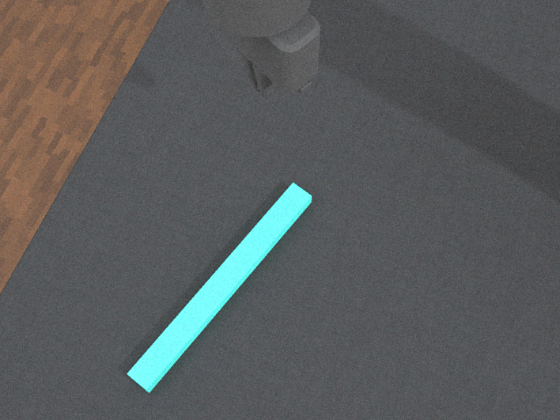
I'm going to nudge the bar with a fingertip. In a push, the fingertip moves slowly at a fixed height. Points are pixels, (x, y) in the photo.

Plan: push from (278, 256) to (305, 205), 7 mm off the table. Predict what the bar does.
It slides along with almost no turn.
